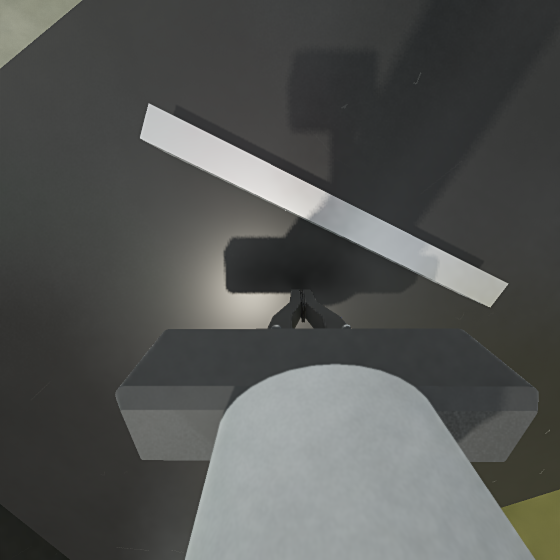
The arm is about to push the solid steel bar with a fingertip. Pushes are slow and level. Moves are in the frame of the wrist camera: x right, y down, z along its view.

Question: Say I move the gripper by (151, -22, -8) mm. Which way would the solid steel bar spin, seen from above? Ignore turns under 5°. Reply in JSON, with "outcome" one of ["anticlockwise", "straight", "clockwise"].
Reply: {"outcome": "anticlockwise"}

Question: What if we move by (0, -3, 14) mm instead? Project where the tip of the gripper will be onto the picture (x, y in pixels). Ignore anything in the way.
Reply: (299, 292)

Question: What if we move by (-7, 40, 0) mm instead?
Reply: (291, 350)

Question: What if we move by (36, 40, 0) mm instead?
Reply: (348, 350)

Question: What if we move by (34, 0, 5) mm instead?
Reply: (343, 296)
